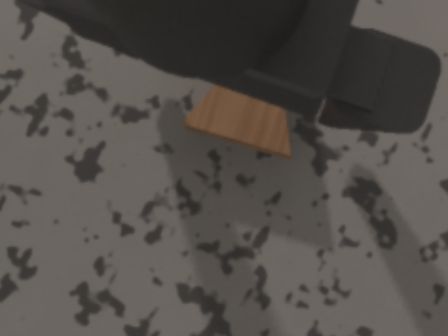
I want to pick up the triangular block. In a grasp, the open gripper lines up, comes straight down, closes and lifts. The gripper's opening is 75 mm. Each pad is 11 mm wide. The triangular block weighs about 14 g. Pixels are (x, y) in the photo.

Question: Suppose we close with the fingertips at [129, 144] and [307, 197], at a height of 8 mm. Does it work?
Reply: No
